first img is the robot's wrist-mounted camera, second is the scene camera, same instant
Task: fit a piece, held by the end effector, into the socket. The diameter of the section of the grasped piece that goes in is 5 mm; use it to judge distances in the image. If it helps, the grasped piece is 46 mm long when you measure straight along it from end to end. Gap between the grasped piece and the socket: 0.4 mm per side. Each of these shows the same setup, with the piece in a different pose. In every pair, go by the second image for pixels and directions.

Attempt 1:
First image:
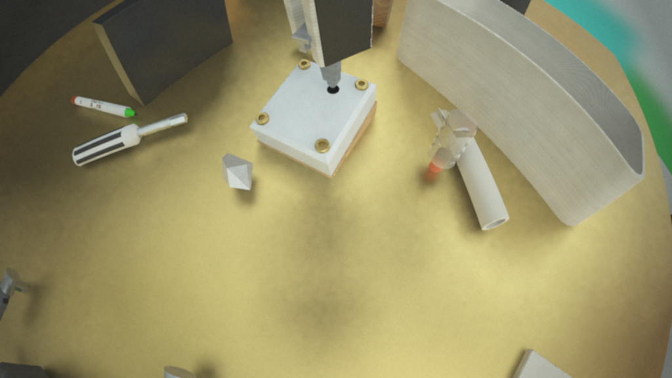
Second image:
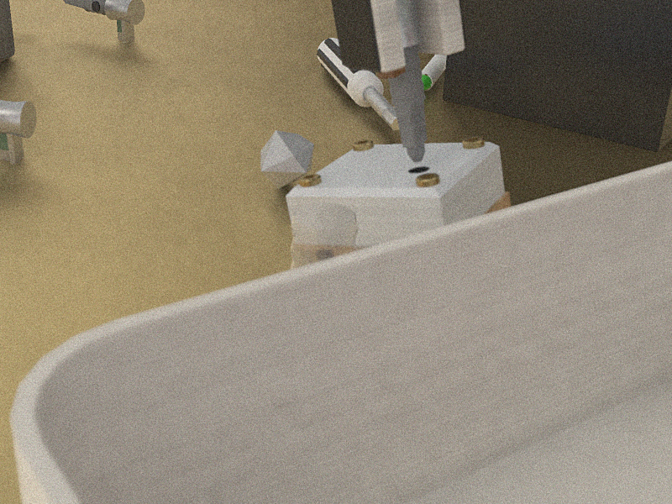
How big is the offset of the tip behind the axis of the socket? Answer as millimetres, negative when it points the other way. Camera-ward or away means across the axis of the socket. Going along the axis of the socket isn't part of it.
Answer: -0.1
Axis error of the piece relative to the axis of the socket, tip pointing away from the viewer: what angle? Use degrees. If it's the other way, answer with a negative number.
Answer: 0.0
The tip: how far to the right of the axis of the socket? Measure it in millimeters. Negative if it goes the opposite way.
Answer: 0.0
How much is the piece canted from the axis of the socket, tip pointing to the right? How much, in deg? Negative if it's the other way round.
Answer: 0.0
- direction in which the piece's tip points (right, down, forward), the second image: [0.17, 0.92, 0.35]

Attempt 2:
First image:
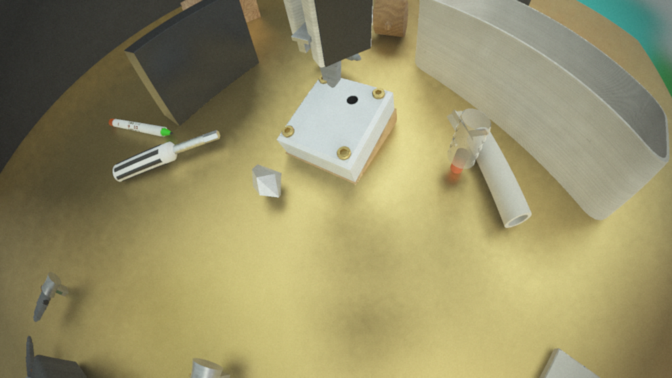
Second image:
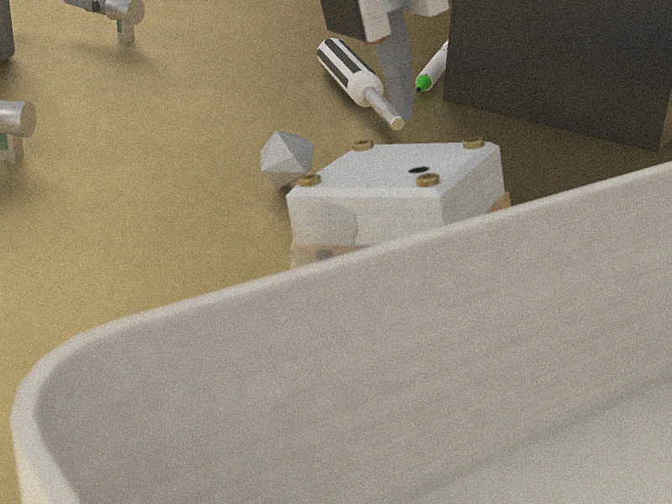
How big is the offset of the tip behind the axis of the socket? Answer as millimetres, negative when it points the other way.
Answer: 6.9
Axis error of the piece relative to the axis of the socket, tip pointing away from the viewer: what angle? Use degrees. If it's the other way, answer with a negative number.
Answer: 9.0
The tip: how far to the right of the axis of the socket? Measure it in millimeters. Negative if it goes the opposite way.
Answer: -1.0
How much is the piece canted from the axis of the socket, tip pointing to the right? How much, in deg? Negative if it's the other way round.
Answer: 2.8
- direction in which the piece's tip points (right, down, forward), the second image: [0.22, 0.84, 0.49]

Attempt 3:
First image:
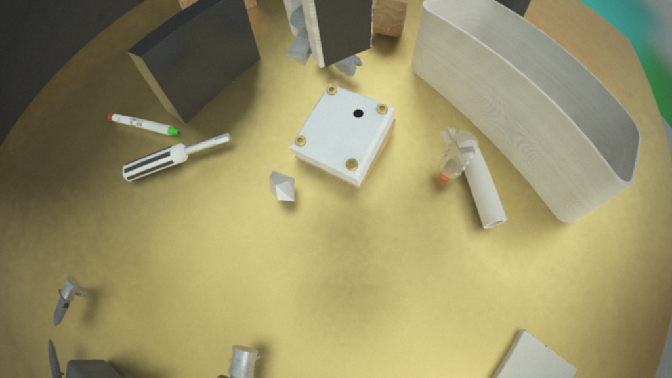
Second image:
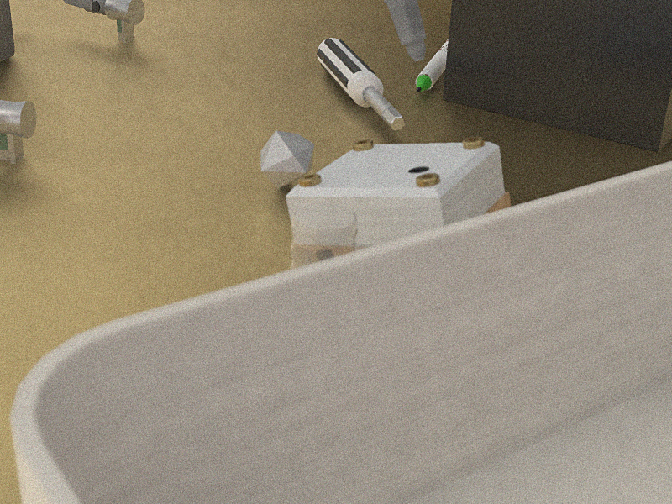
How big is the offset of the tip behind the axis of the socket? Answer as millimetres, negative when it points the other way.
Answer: 0.4
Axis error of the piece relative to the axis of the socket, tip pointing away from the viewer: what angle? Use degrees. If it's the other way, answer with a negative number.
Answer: -13.1
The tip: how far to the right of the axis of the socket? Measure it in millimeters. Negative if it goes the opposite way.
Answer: 4.5
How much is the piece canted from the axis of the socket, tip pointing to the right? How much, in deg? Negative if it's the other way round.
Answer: 8.5
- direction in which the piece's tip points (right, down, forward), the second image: [0.30, 0.95, 0.12]

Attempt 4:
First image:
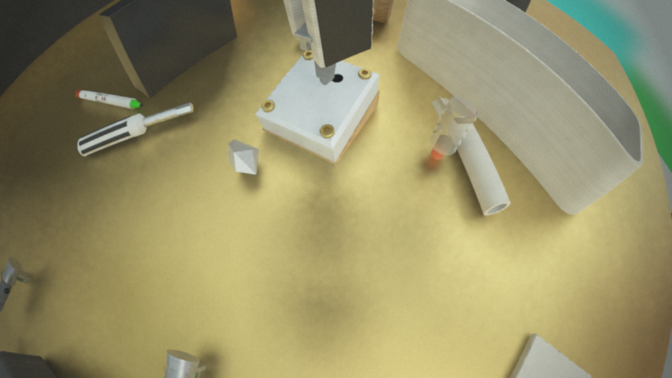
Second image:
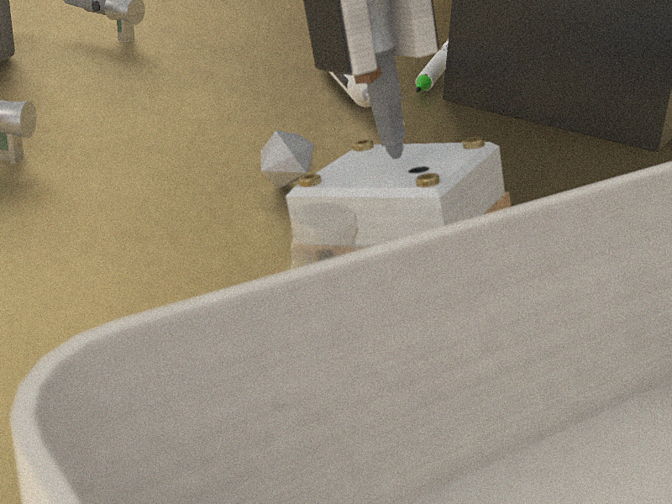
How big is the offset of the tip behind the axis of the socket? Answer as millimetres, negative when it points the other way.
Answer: 5.5
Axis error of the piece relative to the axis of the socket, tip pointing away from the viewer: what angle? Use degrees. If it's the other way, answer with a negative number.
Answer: 6.7
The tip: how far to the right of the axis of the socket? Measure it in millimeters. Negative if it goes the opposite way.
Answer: -5.7
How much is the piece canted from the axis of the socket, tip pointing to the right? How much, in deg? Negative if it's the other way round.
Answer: 1.4
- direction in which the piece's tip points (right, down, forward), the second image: [0.20, 0.87, 0.46]

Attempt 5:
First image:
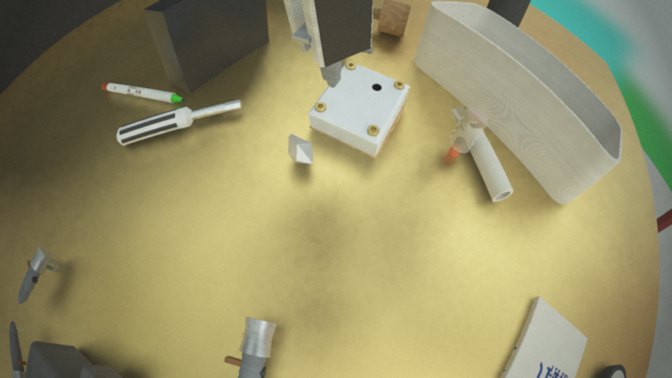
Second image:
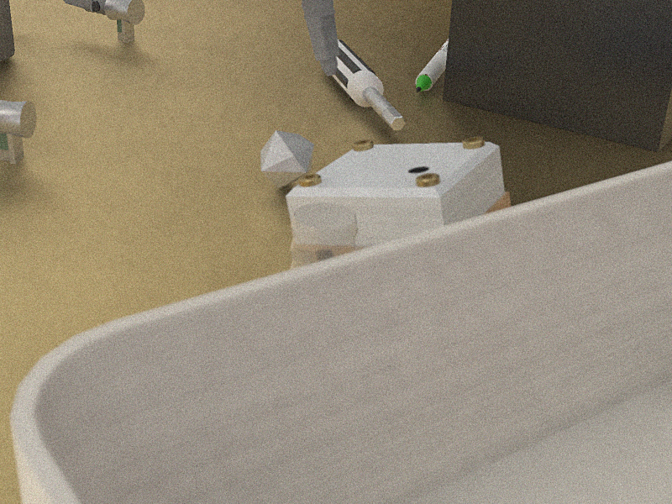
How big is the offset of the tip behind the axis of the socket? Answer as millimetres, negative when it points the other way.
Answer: 24.9
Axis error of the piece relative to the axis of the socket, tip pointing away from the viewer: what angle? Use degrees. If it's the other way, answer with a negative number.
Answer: -1.7
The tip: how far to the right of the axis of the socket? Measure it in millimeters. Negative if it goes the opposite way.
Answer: -20.3
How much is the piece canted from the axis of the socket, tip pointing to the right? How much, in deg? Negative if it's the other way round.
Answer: 0.8
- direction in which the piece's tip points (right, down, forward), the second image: [0.19, 0.93, 0.32]
